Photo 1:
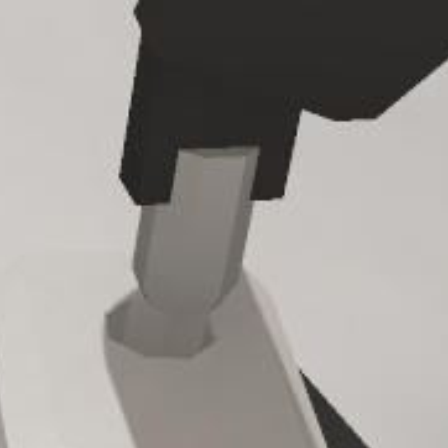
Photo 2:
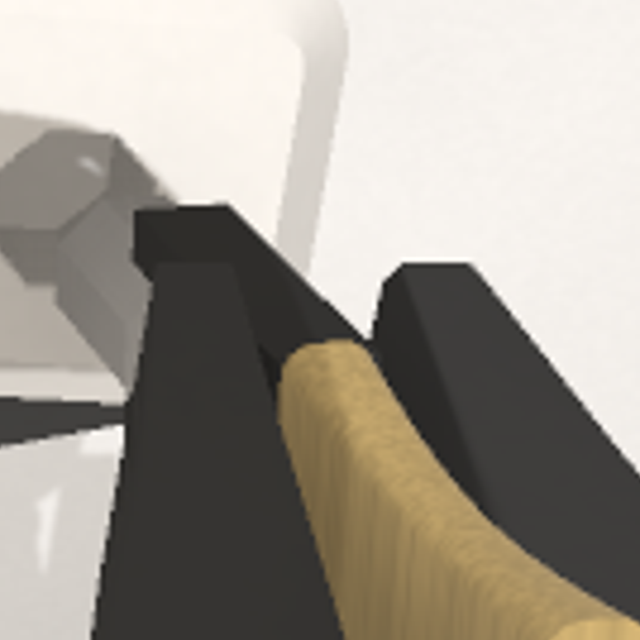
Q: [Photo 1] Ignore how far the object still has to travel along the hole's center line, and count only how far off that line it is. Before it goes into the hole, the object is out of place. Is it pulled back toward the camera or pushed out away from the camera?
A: Pushed out

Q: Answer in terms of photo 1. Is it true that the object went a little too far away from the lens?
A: Yes

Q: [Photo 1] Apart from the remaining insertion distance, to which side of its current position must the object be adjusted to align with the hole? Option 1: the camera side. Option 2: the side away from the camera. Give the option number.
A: 1

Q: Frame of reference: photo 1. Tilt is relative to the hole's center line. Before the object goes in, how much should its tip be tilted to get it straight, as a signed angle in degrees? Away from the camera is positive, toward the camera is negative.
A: +4°

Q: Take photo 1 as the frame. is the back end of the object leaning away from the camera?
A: yes

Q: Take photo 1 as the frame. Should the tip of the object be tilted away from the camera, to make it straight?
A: Yes

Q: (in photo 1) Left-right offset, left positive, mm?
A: -0.7 mm
